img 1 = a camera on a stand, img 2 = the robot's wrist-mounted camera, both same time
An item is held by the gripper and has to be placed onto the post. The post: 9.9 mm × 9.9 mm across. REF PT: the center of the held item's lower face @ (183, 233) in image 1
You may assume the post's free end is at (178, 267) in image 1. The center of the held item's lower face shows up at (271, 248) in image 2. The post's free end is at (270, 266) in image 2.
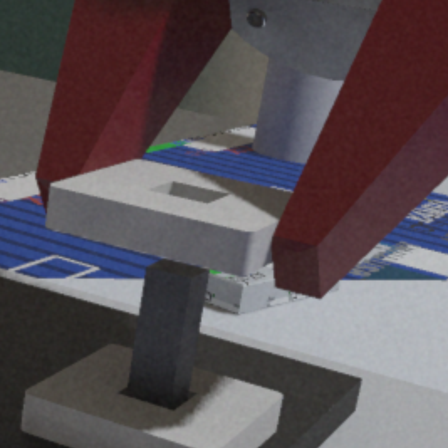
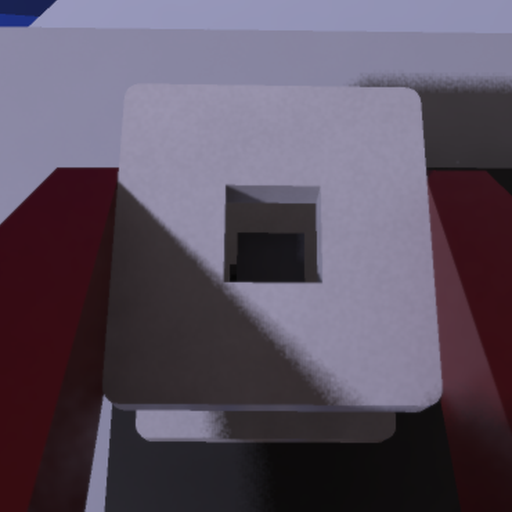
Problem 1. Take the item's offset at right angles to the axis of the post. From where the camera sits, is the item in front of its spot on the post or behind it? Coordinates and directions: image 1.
in front
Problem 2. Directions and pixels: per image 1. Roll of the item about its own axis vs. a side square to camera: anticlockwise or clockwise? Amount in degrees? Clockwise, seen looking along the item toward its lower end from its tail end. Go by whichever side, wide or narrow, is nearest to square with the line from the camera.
21° clockwise
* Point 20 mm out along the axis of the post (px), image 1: (194, 170)
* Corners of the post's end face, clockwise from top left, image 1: (146, 266), (165, 257), (210, 268), (191, 278)
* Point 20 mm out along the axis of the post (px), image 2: (274, 231)
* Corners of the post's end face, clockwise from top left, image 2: (237, 232), (304, 233), (305, 302), (236, 301)
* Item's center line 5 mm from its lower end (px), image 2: (272, 239)
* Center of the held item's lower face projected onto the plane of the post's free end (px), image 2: (269, 260)
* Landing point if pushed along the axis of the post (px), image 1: (177, 268)
